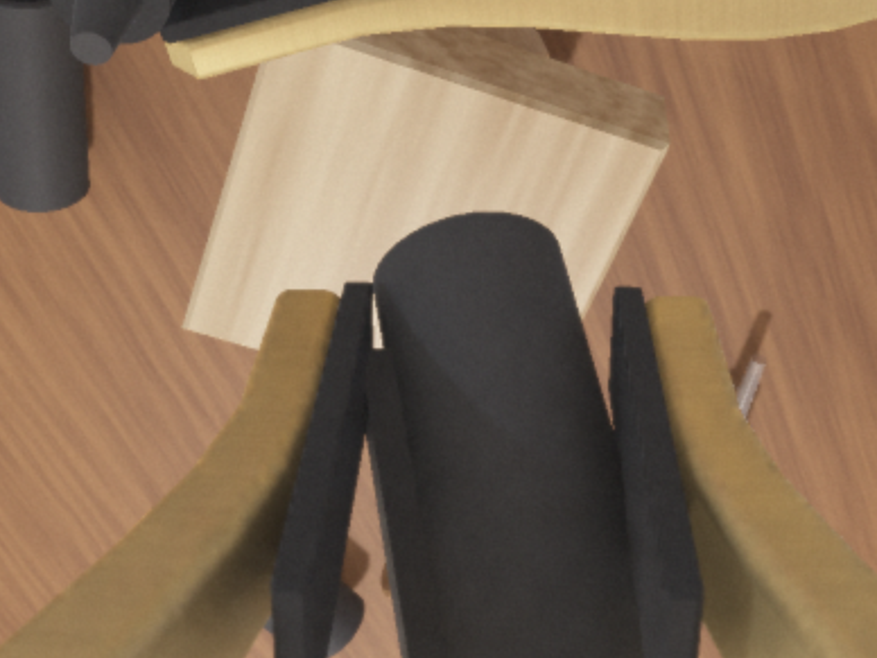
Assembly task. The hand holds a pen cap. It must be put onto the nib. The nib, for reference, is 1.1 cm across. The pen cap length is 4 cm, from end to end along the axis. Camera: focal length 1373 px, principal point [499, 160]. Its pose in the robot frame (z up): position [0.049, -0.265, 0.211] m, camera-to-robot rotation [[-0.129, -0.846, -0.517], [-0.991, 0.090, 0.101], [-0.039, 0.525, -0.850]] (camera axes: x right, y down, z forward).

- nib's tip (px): [91, 48]
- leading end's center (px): [467, 269]
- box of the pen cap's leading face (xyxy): [371, 208, 560, 325]
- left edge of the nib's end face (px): [69, 45]
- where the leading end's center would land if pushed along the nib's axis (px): [469, 215]
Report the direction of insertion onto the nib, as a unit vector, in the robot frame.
[0.21, 0.00, -0.98]
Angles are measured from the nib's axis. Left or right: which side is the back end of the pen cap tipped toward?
Right
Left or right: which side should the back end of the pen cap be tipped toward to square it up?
Left
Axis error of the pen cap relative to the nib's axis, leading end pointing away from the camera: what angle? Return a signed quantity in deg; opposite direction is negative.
-3
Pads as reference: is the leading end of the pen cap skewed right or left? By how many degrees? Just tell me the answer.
12° left
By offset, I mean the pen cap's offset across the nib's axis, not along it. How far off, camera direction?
11.2 mm too far from the camera.
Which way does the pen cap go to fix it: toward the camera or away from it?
Toward the camera, 11.2 mm.
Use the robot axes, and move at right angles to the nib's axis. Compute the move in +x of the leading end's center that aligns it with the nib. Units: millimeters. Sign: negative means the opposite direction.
21.8
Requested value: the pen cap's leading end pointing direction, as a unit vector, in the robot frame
[0.33, 0.19, -0.92]
